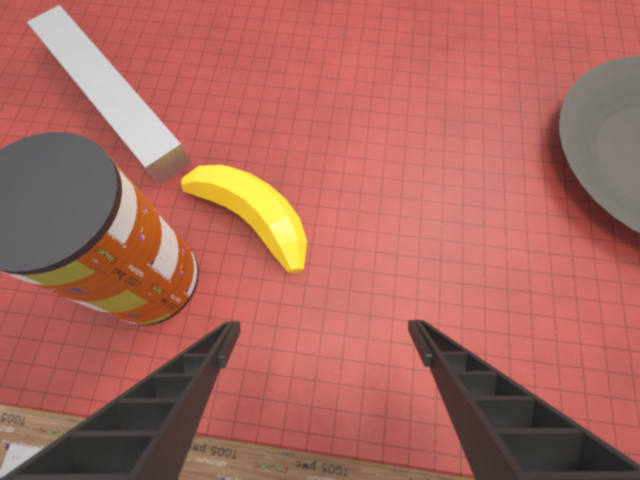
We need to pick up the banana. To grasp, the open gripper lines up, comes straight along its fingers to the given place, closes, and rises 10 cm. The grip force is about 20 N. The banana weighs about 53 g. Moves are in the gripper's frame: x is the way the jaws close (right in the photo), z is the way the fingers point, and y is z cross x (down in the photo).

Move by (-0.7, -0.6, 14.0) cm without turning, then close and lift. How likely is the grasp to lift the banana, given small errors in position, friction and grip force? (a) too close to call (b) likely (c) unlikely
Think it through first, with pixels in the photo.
Open fingertips: (269, 231) and (357, 230)
Their height above the table: 1.0 cm
Way in: a finger hits the banana at (266, 232).
Answer: c
